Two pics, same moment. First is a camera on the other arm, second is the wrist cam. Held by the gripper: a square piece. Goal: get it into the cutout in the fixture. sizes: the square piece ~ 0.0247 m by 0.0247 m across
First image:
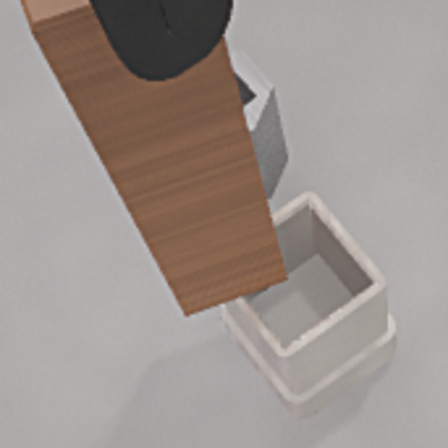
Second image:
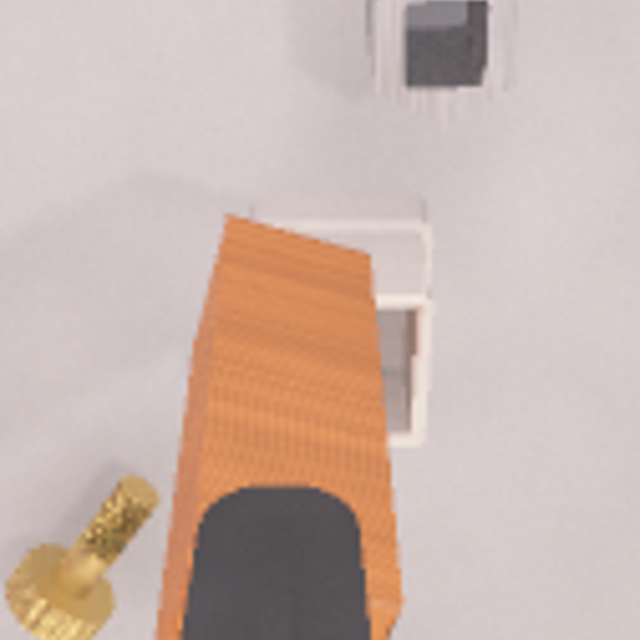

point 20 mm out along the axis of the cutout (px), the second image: (346, 432)
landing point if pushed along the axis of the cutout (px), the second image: (279, 298)
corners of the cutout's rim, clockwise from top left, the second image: (271, 308), (418, 308), (410, 436), (273, 436)
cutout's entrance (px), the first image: (297, 272)
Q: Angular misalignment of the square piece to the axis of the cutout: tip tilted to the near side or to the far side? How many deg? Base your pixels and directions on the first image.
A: 0.0°
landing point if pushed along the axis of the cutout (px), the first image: (220, 254)
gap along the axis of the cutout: 0.02 cm
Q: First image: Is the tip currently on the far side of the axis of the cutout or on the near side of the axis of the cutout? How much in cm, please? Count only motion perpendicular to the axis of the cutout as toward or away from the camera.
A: 1.00 cm to the far side
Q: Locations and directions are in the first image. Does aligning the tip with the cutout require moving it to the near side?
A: yes
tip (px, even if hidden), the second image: (279, 298)
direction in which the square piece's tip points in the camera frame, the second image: [0.00, -0.65, 0.76]
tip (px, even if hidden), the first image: (219, 253)
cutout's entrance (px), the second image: (343, 374)
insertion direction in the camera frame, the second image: [0.00, -0.65, 0.76]
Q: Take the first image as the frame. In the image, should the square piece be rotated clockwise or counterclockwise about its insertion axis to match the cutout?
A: counterclockwise
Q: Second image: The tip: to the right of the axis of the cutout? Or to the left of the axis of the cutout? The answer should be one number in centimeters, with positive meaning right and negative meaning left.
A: -1.11
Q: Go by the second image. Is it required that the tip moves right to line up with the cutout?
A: yes
